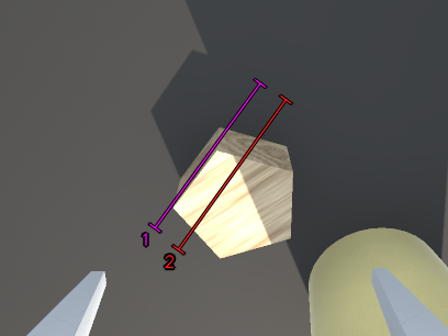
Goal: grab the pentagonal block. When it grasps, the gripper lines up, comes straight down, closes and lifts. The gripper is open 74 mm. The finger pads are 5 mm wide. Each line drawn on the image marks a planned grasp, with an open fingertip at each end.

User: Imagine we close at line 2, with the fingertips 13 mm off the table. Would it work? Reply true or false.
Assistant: true
